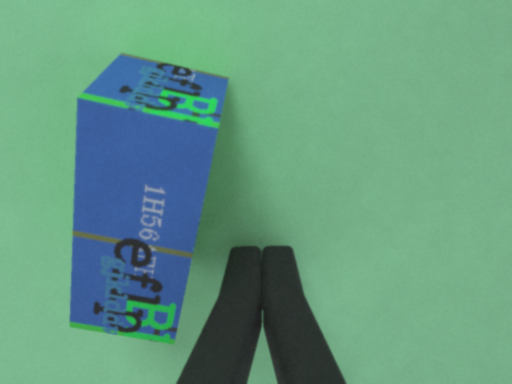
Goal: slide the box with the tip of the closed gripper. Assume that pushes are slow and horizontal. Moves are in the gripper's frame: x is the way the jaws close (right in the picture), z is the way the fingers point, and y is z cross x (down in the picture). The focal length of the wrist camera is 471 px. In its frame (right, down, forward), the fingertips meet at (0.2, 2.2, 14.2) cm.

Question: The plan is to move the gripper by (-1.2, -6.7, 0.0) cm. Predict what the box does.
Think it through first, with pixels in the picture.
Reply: The push goes from (262, 266) to (199, 38).
In the picture, it goes mostly up.
The center of mass is at (148, 203). Projected to the push's height, it's at (157, 180).
The push's line passes right of the center of mass.
Pushing up, right of the center of mass, turns it counterclockwise.
Answer: It slides, and turns counterclockwise by about 20° (seen from above).

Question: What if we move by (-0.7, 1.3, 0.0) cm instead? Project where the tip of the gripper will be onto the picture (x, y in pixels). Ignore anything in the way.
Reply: (239, 297)

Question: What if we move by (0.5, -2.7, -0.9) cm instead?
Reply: (280, 206)

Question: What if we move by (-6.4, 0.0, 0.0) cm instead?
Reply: (51, 269)
